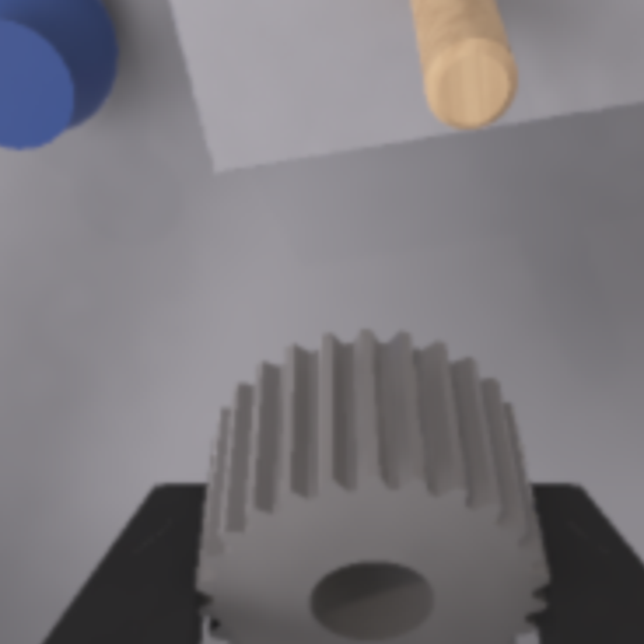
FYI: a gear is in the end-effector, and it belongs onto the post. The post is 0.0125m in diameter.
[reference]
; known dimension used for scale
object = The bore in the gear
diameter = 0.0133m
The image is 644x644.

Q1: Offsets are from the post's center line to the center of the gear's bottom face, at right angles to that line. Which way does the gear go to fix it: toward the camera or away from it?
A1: Toward the camera, 22 mm.

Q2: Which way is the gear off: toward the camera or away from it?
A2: Away from the camera, 22 mm.

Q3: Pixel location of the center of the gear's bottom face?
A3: [365, 454]

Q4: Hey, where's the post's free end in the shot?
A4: [473, 90]

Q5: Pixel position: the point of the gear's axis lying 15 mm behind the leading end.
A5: [369, 546]

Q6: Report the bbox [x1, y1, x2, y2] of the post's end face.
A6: [437, 54, 508, 124]

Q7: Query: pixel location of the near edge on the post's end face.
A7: [470, 54]

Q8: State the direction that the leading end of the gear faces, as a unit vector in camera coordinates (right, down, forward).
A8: [0.00, -0.72, 0.70]

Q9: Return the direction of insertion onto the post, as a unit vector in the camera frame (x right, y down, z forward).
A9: [0.00, -0.72, 0.70]

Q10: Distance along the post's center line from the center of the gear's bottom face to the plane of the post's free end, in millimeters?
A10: 45 mm

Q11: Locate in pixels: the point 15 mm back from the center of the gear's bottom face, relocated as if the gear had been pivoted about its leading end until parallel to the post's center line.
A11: [369, 546]

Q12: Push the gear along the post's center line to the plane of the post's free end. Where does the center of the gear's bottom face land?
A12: [356, 255]

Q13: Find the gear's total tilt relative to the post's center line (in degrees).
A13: 0°
